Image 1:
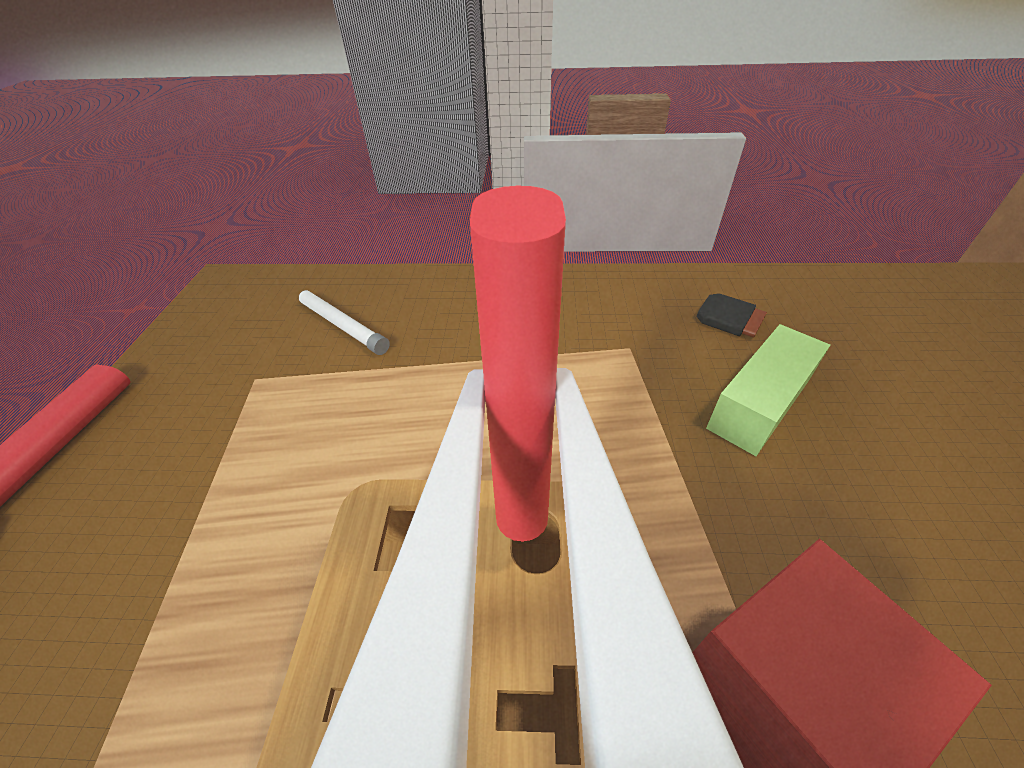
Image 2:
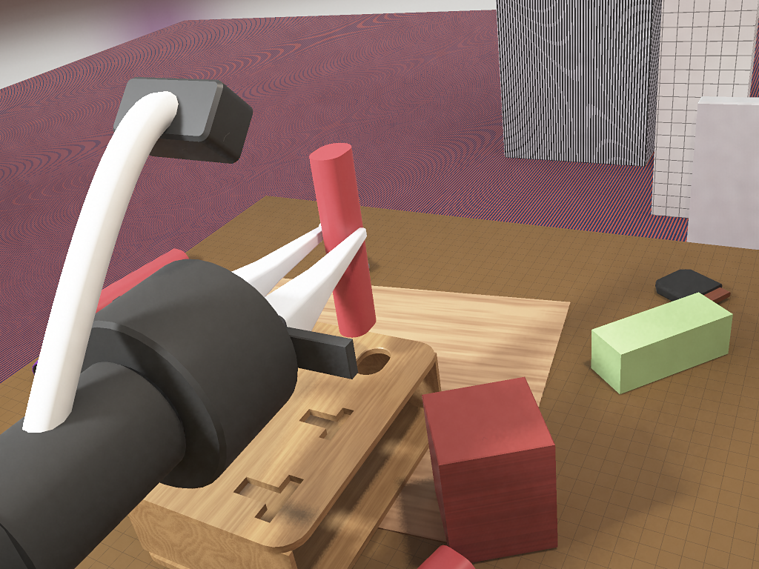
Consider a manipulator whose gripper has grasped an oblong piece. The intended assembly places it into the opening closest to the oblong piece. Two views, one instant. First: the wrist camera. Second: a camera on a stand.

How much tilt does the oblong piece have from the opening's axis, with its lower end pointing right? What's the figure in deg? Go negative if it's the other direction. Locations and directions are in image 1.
-0.3
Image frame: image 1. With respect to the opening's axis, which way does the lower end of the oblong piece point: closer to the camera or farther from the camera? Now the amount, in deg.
1.9° closer
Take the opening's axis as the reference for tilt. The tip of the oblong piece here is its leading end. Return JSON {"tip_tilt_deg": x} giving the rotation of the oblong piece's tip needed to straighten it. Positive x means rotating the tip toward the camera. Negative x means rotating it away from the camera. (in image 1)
{"tip_tilt_deg": -1.9}
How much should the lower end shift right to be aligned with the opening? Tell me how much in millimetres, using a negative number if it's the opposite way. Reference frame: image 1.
+5.3
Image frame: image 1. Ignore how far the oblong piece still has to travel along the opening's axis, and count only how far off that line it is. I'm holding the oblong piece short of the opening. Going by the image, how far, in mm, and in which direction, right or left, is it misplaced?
5.3 mm, left
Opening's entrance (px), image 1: (536, 539)
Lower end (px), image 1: (521, 507)
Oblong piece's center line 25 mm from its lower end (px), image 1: (521, 464)
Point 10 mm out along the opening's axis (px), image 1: (536, 526)
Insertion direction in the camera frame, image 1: [0.03, 0.70, 0.72]
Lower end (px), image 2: (357, 325)
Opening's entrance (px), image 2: (371, 360)
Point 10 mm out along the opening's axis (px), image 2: (369, 347)
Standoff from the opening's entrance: 24.7 mm
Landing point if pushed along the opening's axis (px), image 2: (364, 359)
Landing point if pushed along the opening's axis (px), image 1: (522, 539)
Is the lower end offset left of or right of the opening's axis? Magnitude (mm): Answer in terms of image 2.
4.4 mm left
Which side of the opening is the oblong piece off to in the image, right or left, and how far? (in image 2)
Left, 4.4 mm
